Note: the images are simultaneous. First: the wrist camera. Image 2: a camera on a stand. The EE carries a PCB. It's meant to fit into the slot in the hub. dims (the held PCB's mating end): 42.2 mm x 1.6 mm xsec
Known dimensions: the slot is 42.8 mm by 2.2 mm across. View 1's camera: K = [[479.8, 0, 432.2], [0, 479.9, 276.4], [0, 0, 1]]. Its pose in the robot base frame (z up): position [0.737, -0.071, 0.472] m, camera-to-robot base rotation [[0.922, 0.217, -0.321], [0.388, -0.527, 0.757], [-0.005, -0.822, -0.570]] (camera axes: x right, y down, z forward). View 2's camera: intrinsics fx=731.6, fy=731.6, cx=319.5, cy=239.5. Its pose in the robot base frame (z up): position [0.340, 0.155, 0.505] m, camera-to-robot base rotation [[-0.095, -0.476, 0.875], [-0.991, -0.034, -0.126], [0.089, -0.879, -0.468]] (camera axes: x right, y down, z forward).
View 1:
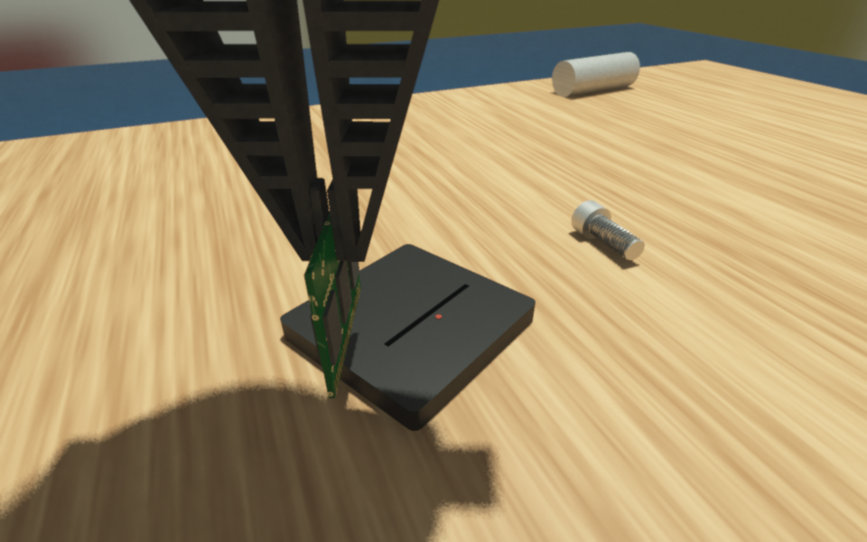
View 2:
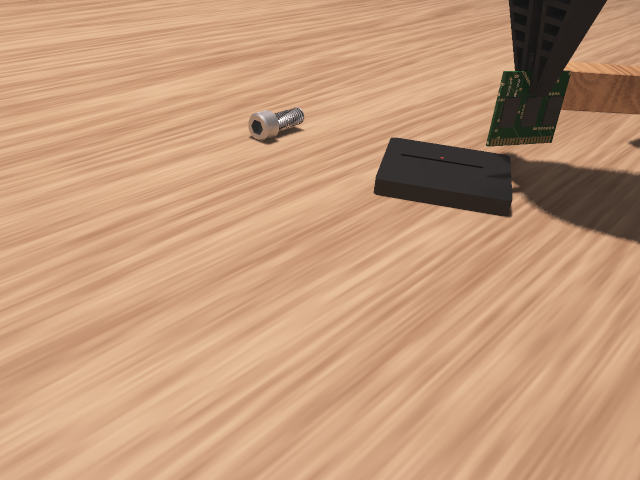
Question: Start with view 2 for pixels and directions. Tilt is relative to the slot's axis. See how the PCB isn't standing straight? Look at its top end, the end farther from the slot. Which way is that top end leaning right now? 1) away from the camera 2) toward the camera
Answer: 1
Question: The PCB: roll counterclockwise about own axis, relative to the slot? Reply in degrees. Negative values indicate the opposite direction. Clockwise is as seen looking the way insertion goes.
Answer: 39
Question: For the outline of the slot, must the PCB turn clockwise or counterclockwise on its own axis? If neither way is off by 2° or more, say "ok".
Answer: clockwise
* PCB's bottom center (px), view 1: (346, 337)
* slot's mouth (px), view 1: (429, 312)
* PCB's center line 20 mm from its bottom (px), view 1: (338, 279)
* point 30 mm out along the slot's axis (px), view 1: (429, 236)
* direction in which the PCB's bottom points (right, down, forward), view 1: [0.00, 0.80, 0.60]
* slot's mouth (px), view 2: (441, 161)
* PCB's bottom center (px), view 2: (519, 144)
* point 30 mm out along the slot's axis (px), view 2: (451, 105)
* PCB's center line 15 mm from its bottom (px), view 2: (526, 115)
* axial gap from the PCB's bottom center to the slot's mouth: 14.9 mm
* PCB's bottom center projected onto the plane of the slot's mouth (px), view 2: (513, 171)
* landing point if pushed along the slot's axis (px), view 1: (352, 375)
